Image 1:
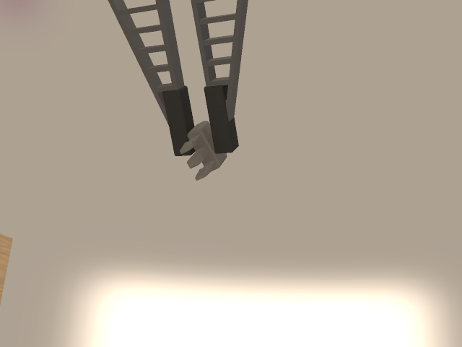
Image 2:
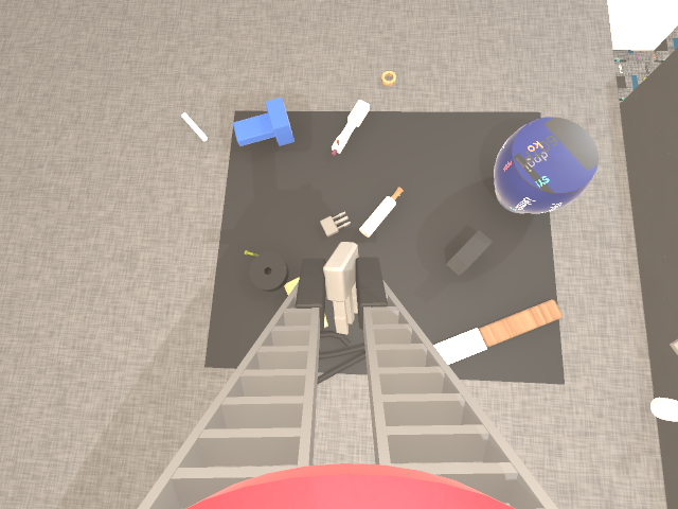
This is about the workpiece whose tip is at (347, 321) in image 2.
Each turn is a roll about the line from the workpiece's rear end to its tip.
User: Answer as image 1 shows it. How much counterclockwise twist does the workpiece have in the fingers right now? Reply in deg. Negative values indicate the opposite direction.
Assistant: 19
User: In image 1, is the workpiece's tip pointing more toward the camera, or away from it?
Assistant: toward
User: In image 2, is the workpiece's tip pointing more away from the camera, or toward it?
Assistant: away
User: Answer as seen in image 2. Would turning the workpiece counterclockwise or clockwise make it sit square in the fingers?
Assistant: counterclockwise
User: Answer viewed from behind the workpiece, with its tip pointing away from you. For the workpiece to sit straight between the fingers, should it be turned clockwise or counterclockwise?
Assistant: counterclockwise
